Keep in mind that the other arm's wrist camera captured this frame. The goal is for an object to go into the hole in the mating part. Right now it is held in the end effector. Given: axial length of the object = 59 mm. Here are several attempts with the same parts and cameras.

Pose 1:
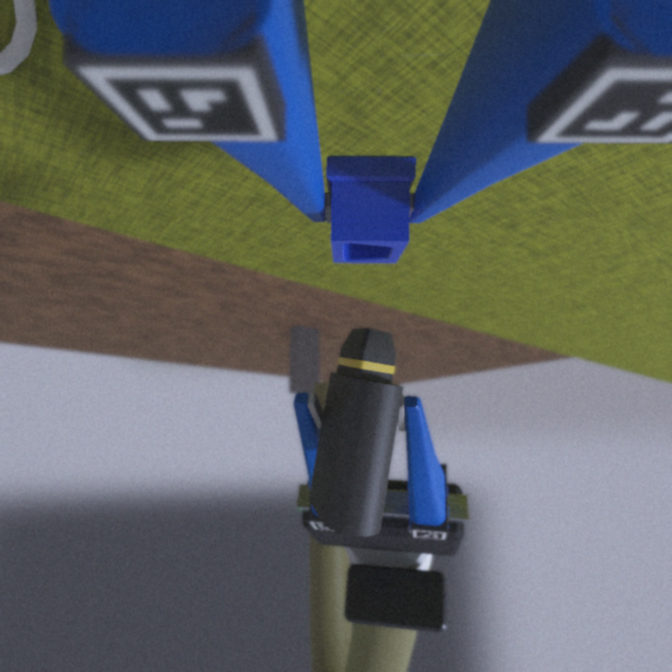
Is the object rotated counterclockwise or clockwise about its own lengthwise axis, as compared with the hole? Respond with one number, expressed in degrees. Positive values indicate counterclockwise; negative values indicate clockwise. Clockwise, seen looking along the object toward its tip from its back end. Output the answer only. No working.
-14.9
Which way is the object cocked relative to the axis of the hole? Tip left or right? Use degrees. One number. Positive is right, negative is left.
8.9
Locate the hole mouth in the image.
x=367, y=253
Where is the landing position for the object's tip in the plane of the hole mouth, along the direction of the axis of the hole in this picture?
x=373, y=256

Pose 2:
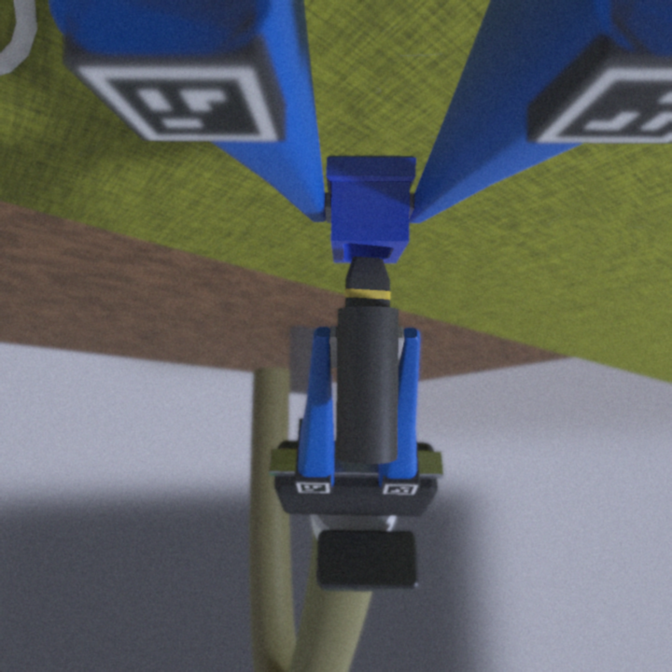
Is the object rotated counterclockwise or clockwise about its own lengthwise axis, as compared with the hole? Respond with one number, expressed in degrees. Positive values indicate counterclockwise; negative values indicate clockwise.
0.0
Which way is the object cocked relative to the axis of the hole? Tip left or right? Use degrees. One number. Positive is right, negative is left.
0.0
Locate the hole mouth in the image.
x=367, y=253
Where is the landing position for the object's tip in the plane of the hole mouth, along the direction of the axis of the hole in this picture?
x=367, y=253

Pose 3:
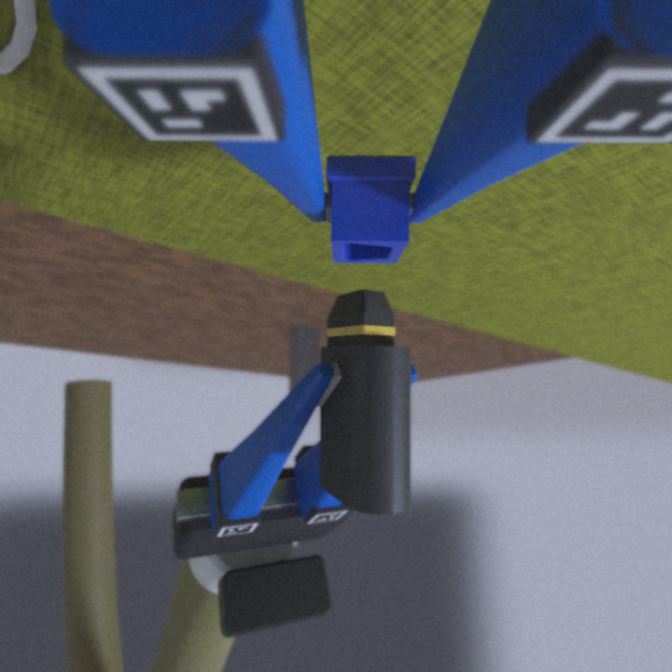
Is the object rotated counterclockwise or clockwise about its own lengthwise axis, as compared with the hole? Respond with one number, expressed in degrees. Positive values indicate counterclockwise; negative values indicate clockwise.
-23.8
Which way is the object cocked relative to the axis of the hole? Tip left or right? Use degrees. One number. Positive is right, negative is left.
-0.5
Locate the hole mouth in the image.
x=367, y=253
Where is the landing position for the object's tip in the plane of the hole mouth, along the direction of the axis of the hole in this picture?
x=363, y=247

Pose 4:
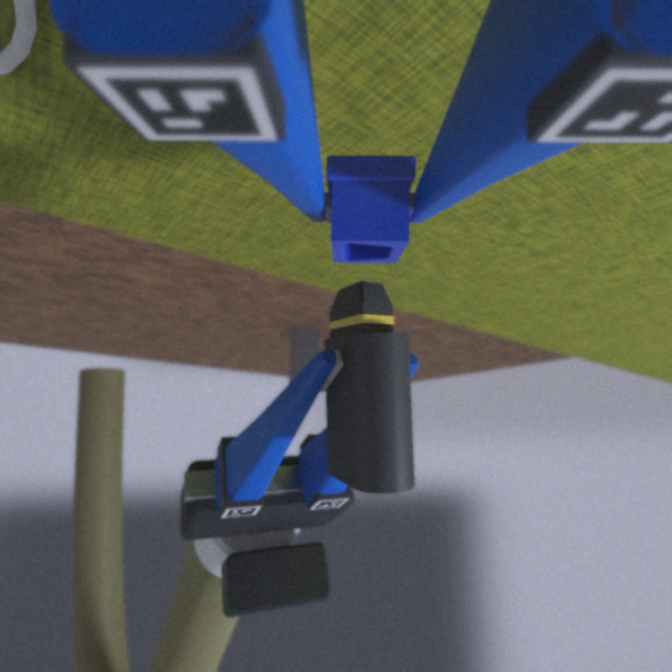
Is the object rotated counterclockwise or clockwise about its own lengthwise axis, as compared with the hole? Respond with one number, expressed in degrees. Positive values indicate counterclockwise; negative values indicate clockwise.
-22.5
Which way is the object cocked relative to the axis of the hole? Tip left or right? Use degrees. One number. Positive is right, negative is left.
-2.7
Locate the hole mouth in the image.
x=367, y=253
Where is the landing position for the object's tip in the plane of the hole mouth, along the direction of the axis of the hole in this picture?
x=362, y=252

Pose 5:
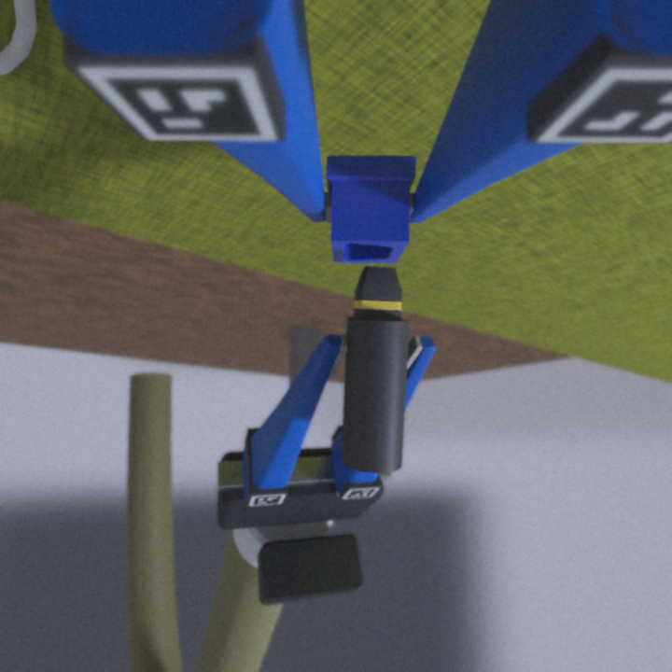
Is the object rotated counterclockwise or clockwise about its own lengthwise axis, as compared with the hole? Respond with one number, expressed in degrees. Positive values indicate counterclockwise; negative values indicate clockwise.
-1.1
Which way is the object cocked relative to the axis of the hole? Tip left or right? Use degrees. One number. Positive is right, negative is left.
2.0
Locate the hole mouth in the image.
x=367, y=253
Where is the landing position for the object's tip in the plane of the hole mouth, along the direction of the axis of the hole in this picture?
x=378, y=252

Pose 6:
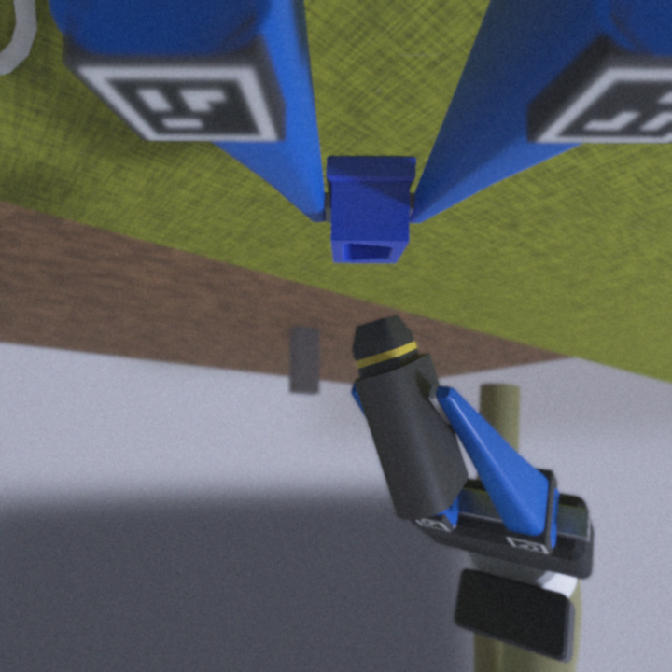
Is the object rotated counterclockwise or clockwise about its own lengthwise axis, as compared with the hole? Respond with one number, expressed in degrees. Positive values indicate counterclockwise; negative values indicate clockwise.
29.8
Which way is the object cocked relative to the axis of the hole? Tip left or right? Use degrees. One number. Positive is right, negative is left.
-18.2
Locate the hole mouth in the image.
x=367, y=253
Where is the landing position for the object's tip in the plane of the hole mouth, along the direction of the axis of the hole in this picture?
x=379, y=256

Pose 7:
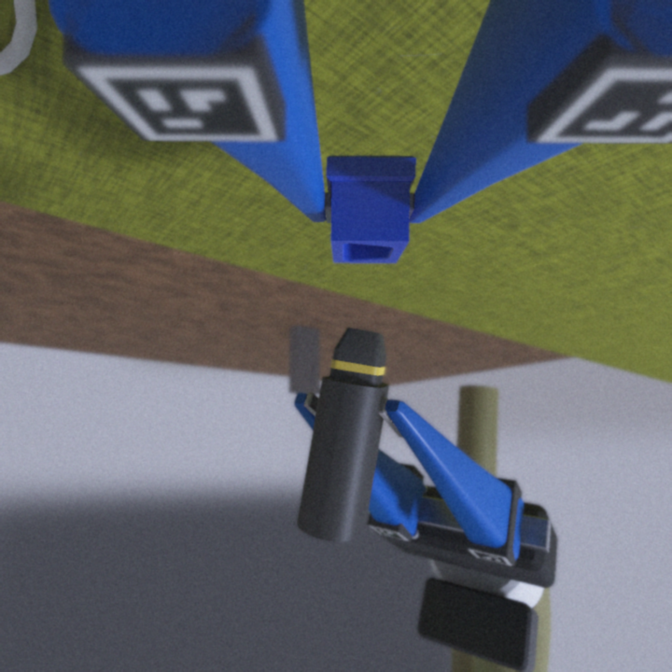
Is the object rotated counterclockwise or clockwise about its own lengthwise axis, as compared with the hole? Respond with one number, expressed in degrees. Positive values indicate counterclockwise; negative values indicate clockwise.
11.8
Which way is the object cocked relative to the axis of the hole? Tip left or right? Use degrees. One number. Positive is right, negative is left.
9.2
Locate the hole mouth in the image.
x=367, y=253
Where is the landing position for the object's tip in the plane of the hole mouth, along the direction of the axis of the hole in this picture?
x=367, y=253

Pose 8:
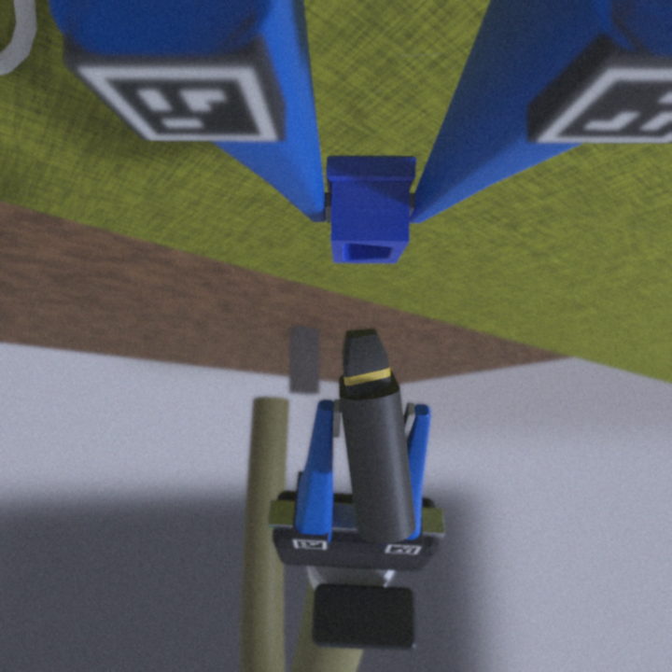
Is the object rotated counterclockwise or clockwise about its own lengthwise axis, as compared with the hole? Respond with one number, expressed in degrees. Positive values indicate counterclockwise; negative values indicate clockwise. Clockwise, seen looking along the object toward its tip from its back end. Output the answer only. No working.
0.0
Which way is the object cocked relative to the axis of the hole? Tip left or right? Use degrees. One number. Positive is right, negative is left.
-7.6
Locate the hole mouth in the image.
x=367, y=253
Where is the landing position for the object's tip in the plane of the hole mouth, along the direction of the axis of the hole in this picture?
x=362, y=250
